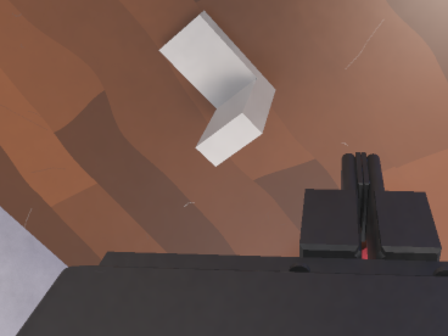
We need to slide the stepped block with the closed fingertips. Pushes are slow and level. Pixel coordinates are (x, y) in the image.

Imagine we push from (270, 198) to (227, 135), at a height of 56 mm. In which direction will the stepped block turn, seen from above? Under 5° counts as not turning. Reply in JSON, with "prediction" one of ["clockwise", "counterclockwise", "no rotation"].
{"prediction": "no rotation"}
